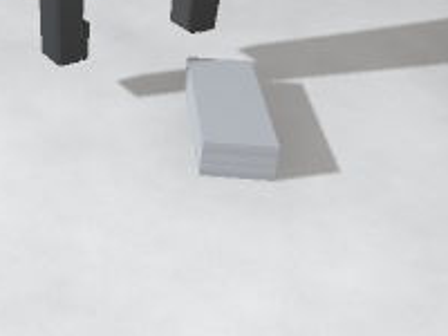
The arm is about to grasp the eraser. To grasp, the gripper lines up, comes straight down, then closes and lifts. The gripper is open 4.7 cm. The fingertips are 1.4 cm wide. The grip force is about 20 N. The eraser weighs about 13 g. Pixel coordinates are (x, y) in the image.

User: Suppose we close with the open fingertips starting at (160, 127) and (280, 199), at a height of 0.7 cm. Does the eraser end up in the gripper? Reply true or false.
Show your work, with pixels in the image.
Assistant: Way in: clear.
The fingers overlap it by 0.6 cm from their tips.
They meet a corner or a slope.
That's too steep for friction to hold.
Answer: false
